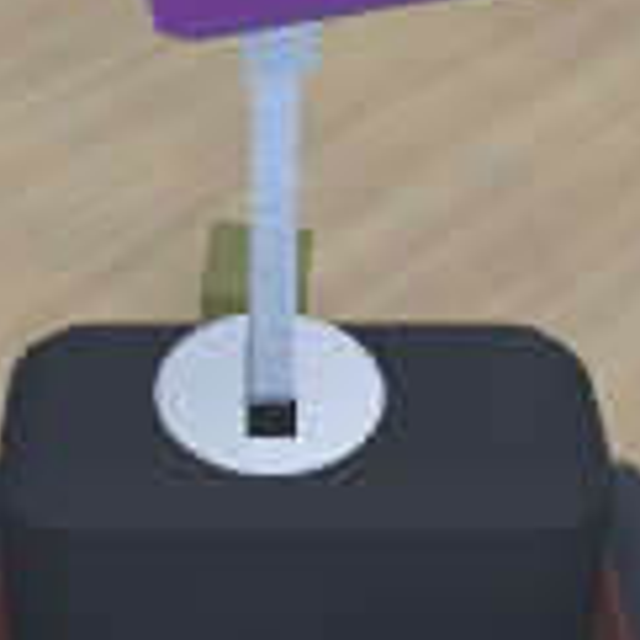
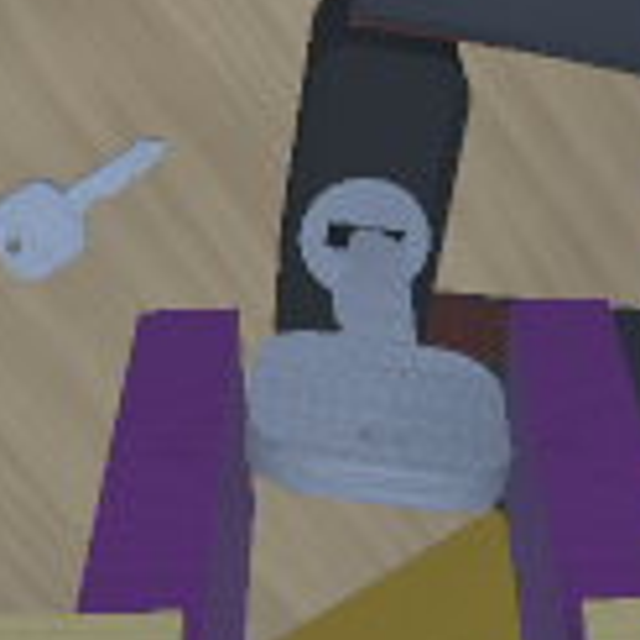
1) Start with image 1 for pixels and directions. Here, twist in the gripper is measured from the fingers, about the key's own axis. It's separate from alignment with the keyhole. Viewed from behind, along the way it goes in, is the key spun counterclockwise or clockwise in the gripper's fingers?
clockwise
